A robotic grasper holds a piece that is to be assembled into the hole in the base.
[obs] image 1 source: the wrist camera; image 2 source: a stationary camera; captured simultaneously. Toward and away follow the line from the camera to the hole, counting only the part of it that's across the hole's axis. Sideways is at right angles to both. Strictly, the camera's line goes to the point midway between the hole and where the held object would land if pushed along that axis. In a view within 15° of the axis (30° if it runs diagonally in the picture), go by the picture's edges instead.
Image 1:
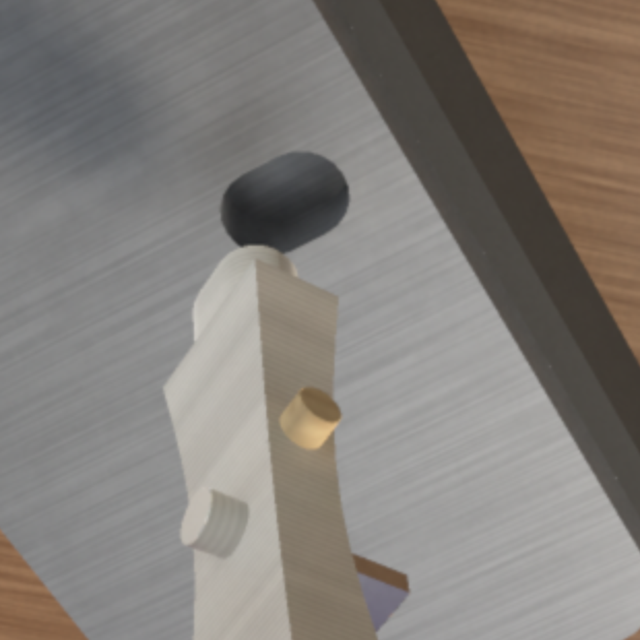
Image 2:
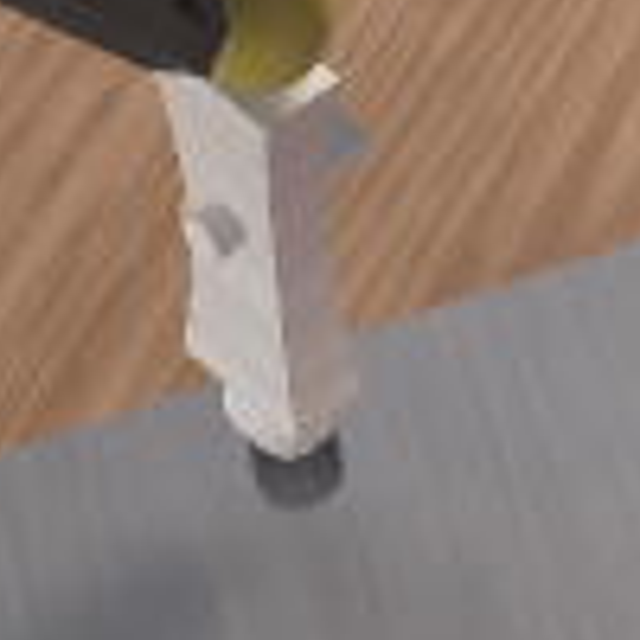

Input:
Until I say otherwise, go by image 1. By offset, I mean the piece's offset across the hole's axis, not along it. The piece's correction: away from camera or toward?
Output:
Toward the camera.
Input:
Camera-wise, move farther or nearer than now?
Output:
Nearer
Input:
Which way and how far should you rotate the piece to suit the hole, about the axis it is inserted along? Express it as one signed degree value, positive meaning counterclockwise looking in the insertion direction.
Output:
-28°
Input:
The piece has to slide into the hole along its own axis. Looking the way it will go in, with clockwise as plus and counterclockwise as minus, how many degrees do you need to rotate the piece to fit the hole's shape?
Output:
+28°
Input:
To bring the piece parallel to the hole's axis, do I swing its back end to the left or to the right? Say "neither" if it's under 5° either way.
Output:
left
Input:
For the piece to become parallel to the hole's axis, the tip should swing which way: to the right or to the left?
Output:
right
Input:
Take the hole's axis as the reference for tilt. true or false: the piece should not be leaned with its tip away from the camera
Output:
false
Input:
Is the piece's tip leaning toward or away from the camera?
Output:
It's leaning toward the camera.
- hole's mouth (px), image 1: (284, 204)
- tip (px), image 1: (245, 292)
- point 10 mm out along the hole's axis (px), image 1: (279, 256)
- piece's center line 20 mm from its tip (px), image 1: (259, 451)
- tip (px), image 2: (278, 416)
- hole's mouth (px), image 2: (295, 457)
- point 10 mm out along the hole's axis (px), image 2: (270, 401)
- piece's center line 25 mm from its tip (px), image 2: (259, 242)
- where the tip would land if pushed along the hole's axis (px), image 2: (309, 485)
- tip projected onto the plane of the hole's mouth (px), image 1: (253, 226)
